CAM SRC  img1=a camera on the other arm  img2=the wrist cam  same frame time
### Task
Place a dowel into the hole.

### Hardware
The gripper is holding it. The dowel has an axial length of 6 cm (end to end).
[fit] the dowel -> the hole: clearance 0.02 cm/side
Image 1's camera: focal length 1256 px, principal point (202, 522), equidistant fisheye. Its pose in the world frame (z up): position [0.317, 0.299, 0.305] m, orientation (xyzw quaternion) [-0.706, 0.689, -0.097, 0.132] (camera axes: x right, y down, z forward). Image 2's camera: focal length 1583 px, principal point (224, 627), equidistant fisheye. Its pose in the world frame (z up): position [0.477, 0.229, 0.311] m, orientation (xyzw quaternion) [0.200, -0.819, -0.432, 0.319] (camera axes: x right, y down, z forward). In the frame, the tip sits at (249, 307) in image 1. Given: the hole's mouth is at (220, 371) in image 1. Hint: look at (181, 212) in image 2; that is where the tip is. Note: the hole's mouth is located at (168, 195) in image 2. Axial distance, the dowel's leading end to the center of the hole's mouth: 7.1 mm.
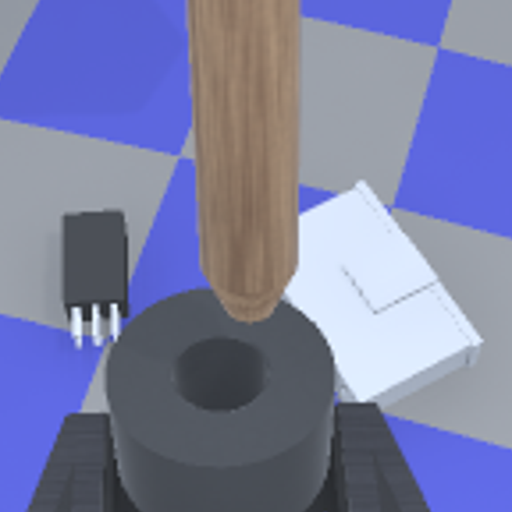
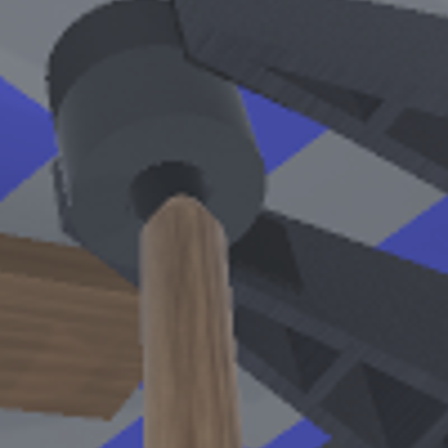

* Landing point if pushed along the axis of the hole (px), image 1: (250, 356)
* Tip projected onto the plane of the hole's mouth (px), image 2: (170, 170)
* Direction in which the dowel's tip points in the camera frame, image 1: [0.04, 0.65, 0.76]
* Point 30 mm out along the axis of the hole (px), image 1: (210, 128)
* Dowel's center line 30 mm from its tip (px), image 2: (191, 403)
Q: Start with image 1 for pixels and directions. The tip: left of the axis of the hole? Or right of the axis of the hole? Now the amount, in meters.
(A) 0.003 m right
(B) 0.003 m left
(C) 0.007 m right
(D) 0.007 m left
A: A
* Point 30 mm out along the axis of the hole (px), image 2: (219, 390)
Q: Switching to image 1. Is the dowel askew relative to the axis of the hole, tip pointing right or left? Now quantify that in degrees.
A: 0°
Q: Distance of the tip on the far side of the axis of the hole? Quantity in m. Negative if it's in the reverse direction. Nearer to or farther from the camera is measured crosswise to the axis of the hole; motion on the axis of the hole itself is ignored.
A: 0.002
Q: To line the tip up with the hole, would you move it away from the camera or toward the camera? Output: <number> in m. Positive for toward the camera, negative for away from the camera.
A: 0.002
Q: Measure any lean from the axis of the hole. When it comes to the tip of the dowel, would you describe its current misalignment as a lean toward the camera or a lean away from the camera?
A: Toward
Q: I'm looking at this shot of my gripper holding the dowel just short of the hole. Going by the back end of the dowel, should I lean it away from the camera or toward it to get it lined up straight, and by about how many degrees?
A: Toward the camera, 9°
